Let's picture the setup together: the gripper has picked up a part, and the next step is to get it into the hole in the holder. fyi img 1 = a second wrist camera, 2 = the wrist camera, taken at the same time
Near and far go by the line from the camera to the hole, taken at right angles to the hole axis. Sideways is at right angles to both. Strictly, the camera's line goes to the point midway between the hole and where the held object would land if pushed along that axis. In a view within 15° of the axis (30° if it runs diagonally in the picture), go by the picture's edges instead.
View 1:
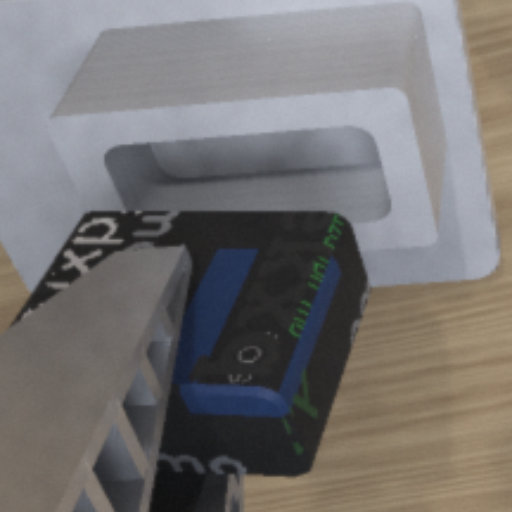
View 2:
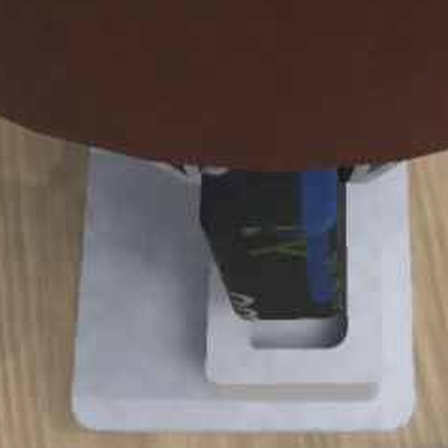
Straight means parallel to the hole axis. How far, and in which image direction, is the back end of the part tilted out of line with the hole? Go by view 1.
6.3° to the left
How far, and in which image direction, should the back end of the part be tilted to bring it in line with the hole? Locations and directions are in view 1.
6.3° to the right
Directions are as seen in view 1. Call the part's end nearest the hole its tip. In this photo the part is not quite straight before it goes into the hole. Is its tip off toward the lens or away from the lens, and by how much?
Toward the lens, 3.8°
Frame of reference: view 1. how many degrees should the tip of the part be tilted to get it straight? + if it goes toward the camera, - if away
-3.8°
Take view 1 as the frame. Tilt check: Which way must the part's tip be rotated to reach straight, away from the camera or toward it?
The tip must be rotated 3.8° away from the camera.
